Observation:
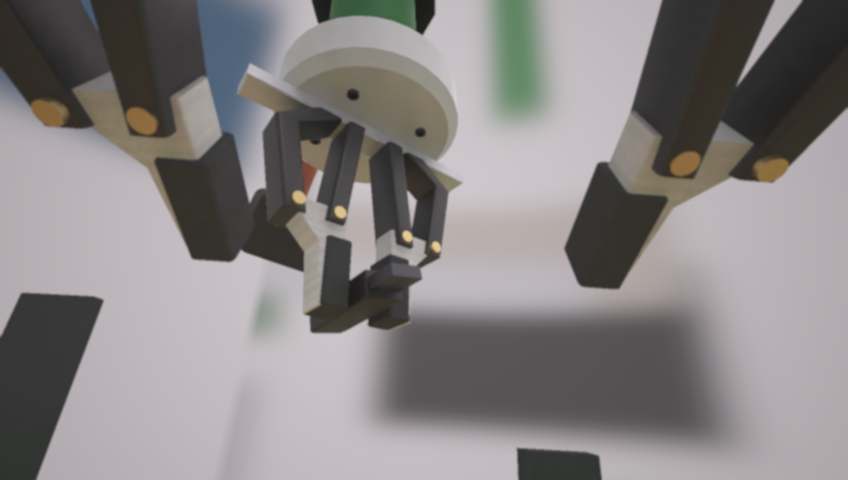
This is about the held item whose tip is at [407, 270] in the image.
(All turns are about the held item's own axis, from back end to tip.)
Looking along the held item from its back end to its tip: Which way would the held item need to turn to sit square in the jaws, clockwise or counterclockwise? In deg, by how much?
Counterclockwise, 9°
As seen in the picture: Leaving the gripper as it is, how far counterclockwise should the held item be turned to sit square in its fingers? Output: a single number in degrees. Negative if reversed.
-9
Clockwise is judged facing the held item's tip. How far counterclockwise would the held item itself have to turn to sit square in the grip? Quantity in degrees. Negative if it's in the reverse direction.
-9
